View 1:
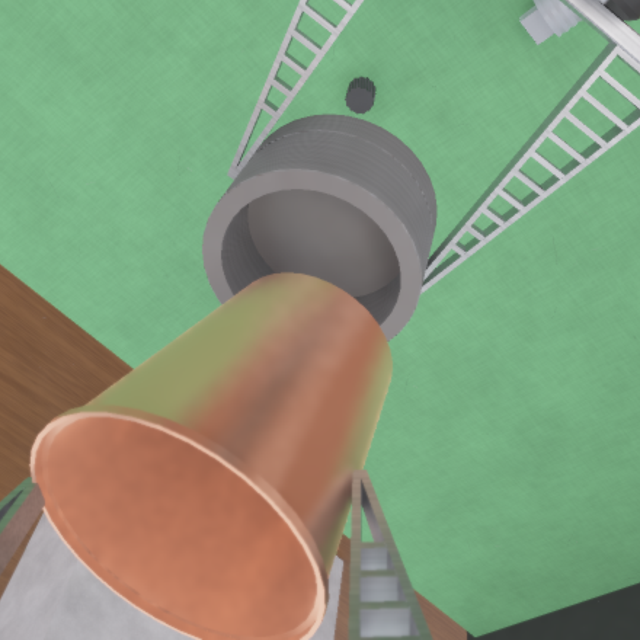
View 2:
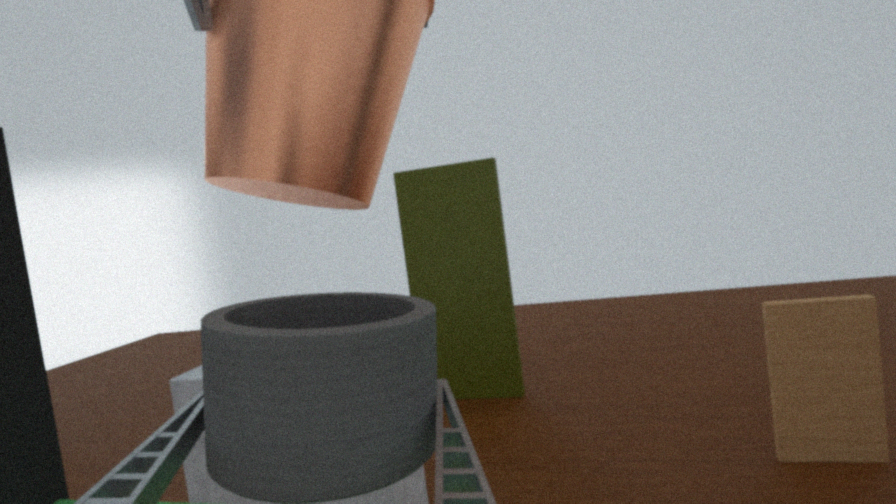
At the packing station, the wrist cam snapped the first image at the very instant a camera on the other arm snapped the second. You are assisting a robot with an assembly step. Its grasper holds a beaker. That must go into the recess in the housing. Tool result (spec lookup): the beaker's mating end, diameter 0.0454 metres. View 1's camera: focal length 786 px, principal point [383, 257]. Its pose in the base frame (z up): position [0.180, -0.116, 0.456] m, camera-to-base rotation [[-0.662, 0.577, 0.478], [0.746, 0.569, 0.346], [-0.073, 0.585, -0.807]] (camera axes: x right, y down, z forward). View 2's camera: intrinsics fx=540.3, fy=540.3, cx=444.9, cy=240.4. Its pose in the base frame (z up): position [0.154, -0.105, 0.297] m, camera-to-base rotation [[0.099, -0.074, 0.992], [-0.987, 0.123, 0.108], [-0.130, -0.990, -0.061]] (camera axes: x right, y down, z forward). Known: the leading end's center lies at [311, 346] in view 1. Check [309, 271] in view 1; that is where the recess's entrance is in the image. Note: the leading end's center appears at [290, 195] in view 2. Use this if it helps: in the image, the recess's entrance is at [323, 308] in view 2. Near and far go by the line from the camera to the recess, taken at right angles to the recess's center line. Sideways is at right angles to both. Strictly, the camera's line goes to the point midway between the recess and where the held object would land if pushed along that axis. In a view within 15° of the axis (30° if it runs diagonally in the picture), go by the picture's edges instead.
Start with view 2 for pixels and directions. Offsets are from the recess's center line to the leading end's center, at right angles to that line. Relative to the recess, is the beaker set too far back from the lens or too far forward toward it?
Too far forward toward the lens, 2.8 mm.
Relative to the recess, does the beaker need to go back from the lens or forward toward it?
Back from the lens, 2.8 mm.
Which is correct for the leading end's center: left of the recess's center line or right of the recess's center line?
Left
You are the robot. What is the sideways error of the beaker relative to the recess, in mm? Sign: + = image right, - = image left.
-8.4 mm
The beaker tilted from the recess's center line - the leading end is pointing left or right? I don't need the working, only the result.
Left
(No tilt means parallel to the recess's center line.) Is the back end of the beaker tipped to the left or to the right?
right
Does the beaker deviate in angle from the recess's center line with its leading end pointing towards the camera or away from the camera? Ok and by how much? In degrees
Towards, 5°
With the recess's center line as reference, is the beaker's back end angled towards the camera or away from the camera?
Away
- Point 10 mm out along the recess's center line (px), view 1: [301, 290]
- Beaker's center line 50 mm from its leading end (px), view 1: [209, 488]
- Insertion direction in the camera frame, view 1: [0.17, -0.53, 0.83]
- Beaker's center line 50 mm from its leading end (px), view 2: [316, 27]
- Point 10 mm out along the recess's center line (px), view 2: [322, 275]
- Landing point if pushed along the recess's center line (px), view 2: [293, 312]
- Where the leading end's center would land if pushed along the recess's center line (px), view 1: [339, 275]
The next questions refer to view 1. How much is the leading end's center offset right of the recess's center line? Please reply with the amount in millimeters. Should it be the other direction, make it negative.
8.5
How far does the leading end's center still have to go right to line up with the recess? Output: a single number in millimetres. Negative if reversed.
-8.5
